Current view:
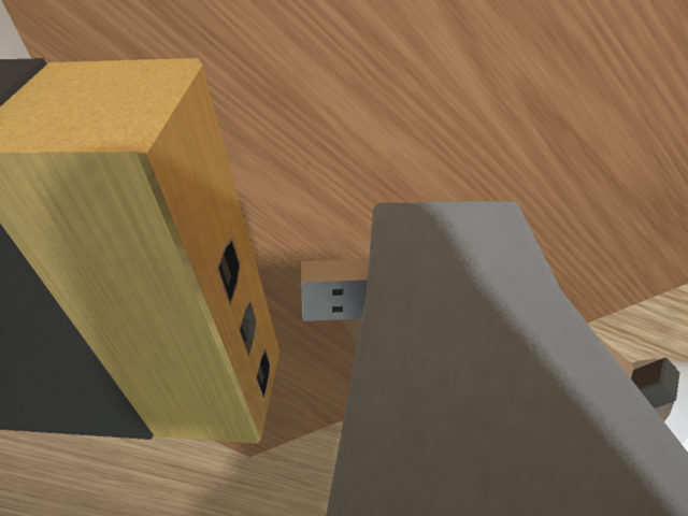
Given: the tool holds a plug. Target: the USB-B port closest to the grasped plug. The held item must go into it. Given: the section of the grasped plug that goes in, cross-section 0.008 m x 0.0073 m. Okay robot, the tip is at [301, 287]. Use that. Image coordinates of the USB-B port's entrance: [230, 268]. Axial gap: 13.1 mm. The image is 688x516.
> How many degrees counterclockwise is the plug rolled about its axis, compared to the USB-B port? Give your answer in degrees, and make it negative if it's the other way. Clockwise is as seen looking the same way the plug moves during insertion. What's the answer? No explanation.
-10
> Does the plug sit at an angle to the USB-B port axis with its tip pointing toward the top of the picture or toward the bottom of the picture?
Down
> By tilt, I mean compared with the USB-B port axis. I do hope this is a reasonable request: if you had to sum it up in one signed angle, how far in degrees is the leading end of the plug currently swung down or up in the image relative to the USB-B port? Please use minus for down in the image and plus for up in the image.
-3°
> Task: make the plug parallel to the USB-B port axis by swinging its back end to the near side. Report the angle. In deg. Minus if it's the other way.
11
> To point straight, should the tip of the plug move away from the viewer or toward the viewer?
away
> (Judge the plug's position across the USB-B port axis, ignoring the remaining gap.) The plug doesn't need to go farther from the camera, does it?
Yes, it does.
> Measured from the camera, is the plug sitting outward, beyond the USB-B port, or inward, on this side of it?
Inward
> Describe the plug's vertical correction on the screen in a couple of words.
Move it up
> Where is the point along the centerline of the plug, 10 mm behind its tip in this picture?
[361, 285]
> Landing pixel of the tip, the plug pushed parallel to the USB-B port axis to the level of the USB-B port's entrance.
[224, 285]
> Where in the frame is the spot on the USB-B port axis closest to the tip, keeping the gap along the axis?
[304, 270]
